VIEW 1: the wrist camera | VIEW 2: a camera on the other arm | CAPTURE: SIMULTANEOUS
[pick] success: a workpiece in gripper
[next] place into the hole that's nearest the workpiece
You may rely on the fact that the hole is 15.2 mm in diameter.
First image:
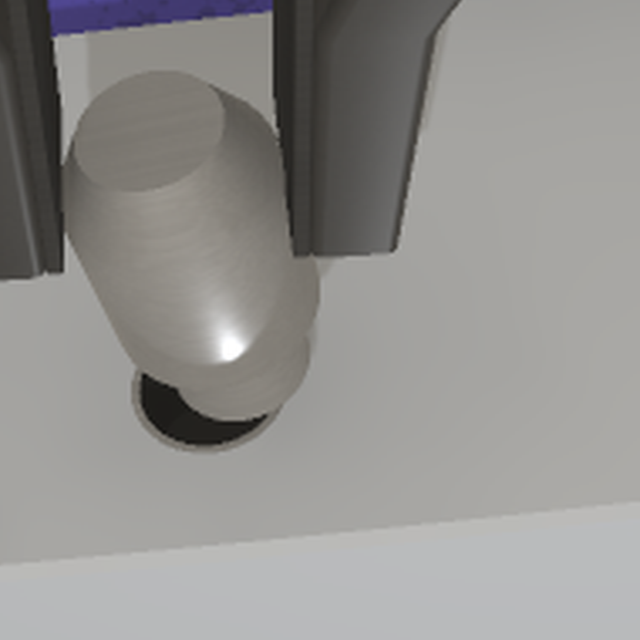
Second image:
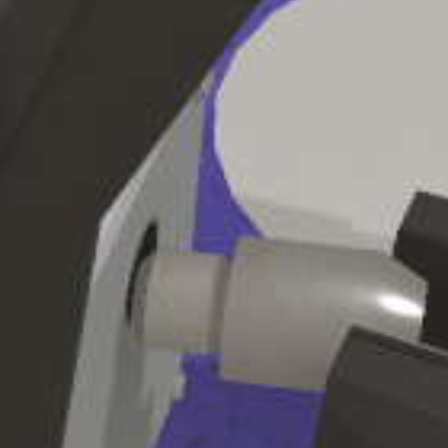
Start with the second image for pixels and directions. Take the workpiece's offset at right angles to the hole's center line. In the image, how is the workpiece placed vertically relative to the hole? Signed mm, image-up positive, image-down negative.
-4 mm

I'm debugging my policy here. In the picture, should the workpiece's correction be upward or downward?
Upward

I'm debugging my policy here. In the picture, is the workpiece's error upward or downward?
Downward

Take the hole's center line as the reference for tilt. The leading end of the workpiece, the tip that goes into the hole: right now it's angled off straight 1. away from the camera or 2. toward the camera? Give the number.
2

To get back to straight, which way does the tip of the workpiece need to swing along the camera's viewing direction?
Away from the camera

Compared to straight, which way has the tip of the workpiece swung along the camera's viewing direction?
Toward the camera

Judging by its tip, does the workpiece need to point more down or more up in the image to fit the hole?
up

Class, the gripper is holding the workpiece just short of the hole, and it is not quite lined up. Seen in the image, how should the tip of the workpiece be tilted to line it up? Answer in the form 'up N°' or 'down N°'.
up 7°

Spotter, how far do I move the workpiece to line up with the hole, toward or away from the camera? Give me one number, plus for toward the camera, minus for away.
-2 mm

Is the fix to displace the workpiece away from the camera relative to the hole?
Yes
